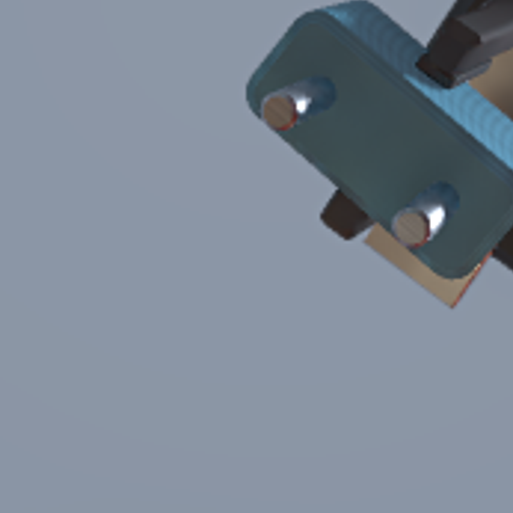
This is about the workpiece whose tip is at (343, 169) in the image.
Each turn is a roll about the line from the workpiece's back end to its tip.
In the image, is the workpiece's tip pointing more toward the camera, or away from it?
Toward
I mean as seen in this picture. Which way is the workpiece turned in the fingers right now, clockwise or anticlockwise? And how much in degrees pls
6° clockwise
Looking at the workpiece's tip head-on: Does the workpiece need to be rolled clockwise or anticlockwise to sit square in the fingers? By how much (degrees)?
6° anticlockwise
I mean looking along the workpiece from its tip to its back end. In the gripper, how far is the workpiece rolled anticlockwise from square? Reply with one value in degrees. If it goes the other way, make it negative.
-6
